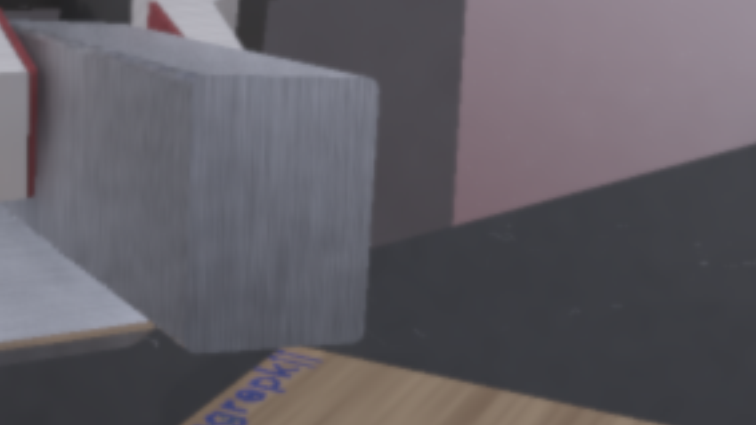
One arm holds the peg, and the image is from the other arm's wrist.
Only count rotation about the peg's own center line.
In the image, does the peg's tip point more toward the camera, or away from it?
Toward

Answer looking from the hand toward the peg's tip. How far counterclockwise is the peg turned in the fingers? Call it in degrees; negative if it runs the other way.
5

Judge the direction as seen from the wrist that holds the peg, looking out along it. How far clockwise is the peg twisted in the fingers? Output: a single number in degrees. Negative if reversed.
-5

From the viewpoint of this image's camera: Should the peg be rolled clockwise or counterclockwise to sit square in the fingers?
Counterclockwise
